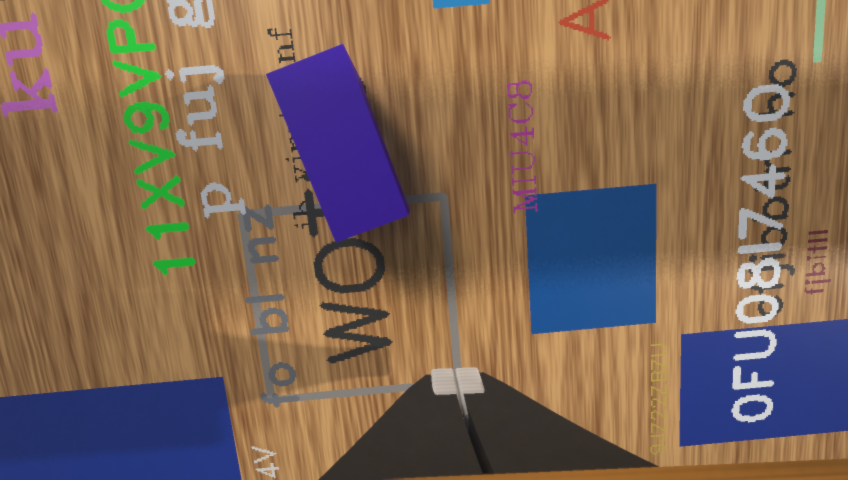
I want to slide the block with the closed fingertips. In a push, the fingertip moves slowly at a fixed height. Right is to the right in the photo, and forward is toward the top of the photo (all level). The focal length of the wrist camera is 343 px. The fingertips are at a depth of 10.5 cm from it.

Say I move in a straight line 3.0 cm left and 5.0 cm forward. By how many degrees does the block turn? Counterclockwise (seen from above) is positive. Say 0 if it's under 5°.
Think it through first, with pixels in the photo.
The push goes from (454, 384) to (349, 222).
In the photo, it goes mostly up.
The center of mass is at (348, 152). Projected to the push's height, it's at (344, 150).
The push's line passes left of the center of mass.
Pushing up, left of the center of mass, turns it clockwise.
Answer: -16

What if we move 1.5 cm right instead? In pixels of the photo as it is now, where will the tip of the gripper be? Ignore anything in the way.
(505, 383)
